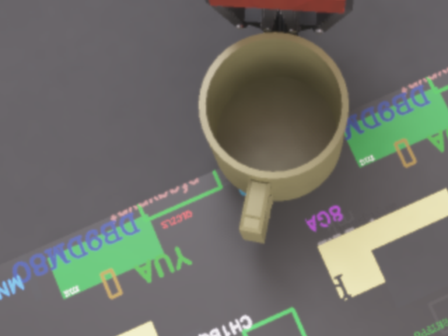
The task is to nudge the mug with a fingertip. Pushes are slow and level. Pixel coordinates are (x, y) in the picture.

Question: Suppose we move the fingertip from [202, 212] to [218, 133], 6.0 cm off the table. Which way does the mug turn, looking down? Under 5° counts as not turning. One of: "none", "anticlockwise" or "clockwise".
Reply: clockwise
